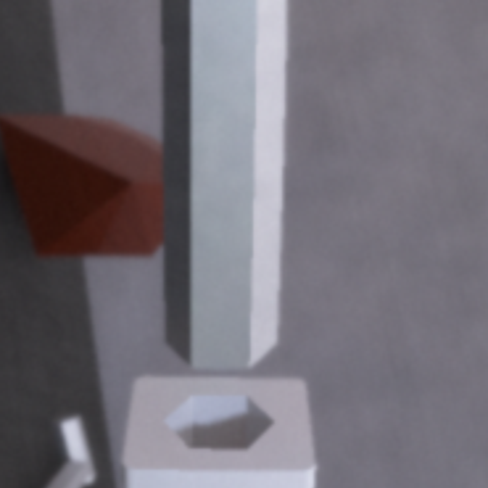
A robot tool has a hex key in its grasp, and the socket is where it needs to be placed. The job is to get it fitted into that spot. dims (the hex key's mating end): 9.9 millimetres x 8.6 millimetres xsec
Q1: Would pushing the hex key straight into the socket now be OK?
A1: Yes. It's lined up and straight, so push it straight in.
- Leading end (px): (220, 348)
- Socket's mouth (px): (219, 421)
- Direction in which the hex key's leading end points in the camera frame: [0.00, 0.97, 0.25]
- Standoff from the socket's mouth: 8 mm
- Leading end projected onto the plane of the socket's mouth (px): (219, 421)
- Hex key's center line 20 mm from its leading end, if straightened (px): (223, 135)
